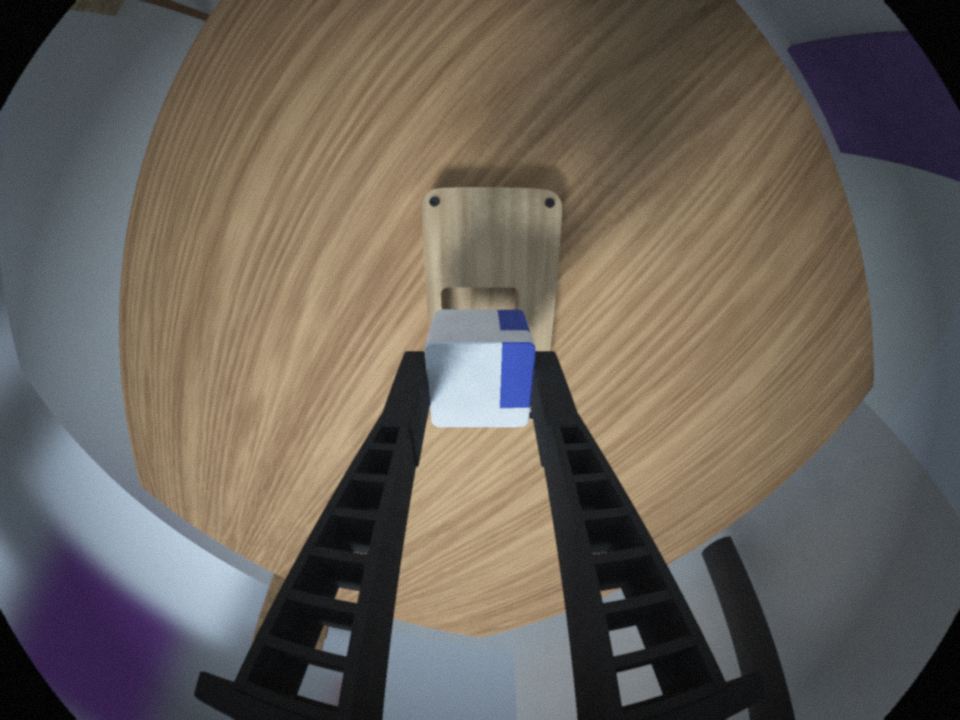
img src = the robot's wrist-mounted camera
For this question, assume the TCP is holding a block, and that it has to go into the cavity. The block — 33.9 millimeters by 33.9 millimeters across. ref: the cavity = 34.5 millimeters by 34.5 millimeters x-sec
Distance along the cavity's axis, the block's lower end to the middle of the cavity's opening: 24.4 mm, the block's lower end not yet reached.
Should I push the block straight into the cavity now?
Yes. It's lined up and straight, so slide it straight in.
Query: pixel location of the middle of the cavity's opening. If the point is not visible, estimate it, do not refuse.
(479, 323)
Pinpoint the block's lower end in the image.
(479, 349)
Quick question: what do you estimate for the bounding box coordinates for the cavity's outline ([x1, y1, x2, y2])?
[440, 287, 519, 356]
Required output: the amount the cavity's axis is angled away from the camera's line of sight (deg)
24
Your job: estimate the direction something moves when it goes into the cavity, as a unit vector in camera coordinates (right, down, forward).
[0.00, -0.51, 0.86]
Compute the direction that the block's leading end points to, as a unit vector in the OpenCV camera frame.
[-0.01, -0.51, 0.86]
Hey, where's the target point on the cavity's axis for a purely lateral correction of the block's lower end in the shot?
(479, 349)
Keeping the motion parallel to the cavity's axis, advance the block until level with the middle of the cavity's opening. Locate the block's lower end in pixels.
(479, 323)
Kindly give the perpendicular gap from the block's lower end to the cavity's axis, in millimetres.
0
